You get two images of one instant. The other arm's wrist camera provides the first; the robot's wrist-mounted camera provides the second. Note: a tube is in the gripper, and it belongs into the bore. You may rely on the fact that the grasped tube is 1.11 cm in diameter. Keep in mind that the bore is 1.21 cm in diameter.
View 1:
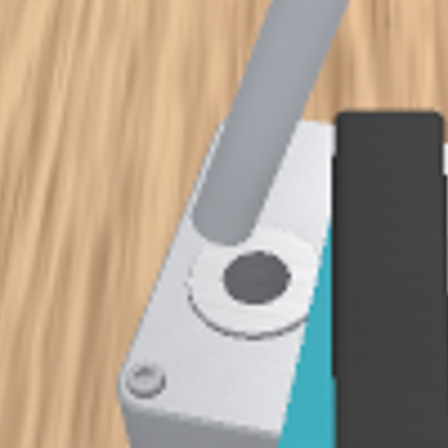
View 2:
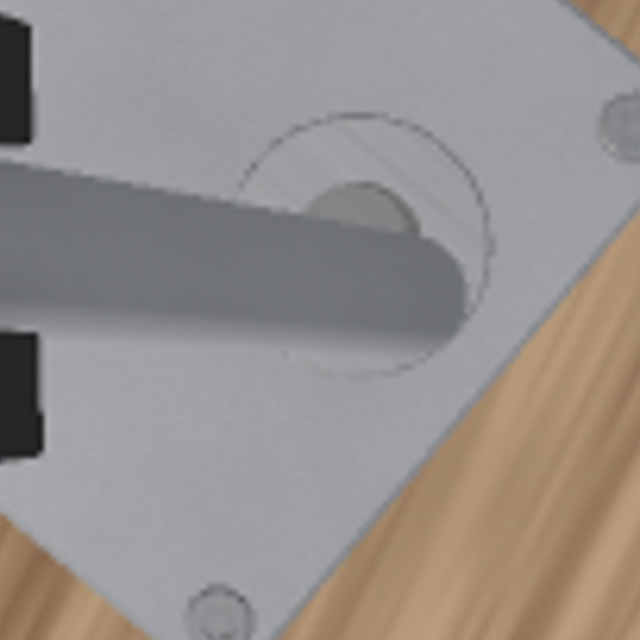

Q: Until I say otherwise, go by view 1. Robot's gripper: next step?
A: Swing the tube's tail end 20.4 degrees left and 3.0 degrees closer to the camera, pivoting on its tip. Move the tube 0.005 m right and 0.003 m closer to the camera. Then push it straight in.
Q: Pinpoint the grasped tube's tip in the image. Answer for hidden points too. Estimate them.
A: (222, 222)
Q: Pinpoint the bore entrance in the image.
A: (256, 277)
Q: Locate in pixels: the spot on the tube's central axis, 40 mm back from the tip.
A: (290, 51)
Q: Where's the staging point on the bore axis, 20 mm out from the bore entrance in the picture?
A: (248, 205)
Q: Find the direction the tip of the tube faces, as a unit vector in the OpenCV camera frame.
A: [-0.32, 0.67, 0.67]
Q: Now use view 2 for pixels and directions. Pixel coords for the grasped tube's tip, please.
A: (407, 296)
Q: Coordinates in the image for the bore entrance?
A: (358, 246)
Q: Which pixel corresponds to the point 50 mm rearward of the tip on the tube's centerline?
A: (219, 274)
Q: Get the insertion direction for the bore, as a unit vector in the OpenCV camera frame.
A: [0.08, -0.02, 1.00]
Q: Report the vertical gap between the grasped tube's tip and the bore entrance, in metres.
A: 0.013 m
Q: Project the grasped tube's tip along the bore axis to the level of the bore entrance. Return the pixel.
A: (397, 291)
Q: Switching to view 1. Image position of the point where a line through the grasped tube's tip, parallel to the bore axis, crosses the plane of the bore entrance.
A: (228, 268)
